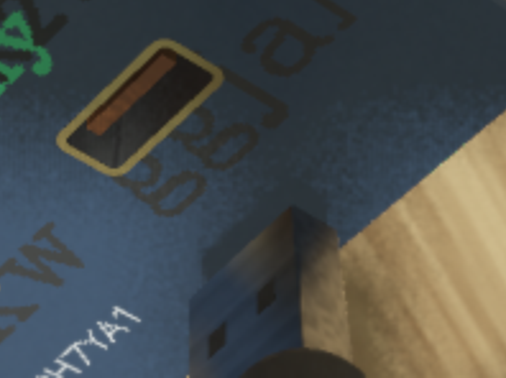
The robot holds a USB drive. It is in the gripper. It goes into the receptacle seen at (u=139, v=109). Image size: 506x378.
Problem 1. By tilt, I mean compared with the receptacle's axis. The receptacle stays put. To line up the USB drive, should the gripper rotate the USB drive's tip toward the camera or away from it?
Rotate the tip 2° toward the camera.

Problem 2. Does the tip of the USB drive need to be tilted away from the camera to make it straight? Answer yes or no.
no

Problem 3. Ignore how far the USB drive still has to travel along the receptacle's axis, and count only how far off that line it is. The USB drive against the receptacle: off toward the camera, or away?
away

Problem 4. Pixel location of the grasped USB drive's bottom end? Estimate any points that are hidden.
x=262, y=263

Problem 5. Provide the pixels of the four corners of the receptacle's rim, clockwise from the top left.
x=62, y=141, x=163, y=43, x=217, y=76, x=115, y=171

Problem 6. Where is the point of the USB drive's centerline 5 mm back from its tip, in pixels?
x=265, y=323

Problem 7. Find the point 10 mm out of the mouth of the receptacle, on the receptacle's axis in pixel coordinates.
x=130, y=217

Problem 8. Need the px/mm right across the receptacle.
13.0

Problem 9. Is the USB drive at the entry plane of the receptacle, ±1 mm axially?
No

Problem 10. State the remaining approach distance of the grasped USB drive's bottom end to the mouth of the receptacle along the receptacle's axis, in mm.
9 mm

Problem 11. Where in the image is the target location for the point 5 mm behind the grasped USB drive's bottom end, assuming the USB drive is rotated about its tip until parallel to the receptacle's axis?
x=264, y=324

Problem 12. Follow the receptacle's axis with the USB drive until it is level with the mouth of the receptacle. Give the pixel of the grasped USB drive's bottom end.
x=259, y=168
